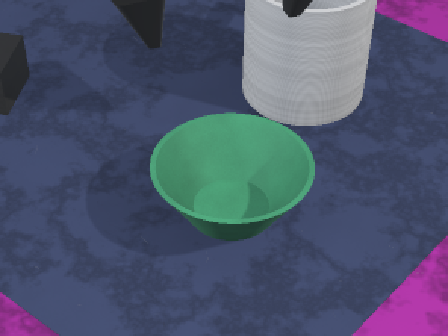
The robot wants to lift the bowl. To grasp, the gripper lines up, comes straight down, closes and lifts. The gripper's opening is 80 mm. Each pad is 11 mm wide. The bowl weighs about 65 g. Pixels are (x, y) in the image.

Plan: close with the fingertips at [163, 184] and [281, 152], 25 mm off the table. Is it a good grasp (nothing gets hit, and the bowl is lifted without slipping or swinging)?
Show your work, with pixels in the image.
Way in: a finger hits the bowl at [153, 166].
Answer: No
